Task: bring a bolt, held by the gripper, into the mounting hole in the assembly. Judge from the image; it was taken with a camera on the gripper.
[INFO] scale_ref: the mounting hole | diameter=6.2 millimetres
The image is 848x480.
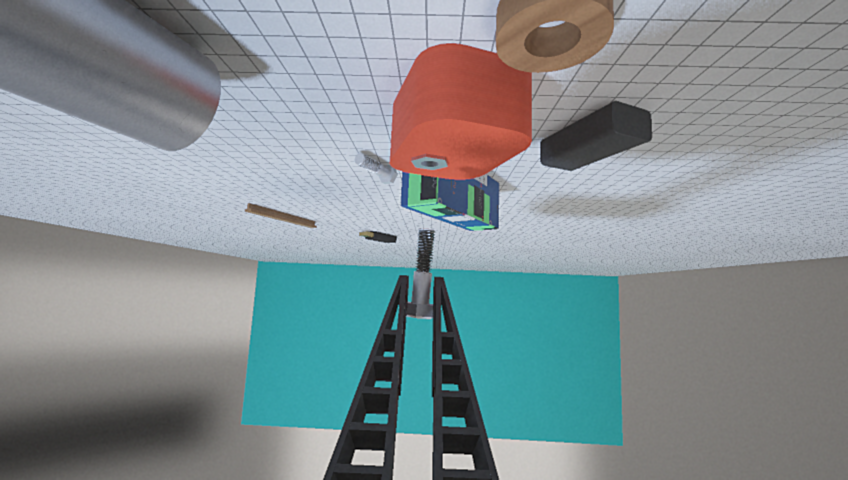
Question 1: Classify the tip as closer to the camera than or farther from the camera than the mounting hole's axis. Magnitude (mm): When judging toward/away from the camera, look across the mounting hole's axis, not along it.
closer, 3.6 mm

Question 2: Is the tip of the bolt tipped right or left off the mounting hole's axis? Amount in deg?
right, 2.7°

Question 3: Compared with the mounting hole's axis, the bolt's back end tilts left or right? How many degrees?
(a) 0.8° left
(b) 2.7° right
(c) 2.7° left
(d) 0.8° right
c

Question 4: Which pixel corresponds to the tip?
(426, 229)

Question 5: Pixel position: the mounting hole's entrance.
(429, 163)

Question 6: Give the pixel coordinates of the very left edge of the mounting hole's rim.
(420, 163)

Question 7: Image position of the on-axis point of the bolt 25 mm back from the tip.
(419, 306)

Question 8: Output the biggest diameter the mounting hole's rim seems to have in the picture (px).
18 px

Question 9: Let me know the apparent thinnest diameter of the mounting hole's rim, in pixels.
6 px

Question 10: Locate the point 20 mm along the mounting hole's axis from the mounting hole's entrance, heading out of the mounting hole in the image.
(427, 220)

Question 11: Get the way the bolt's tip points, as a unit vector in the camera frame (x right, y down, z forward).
[0.09, -0.99, 0.10]

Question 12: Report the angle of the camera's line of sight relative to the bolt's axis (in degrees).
82.5°

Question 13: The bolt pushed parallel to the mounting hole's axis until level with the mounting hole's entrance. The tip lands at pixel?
(429, 160)
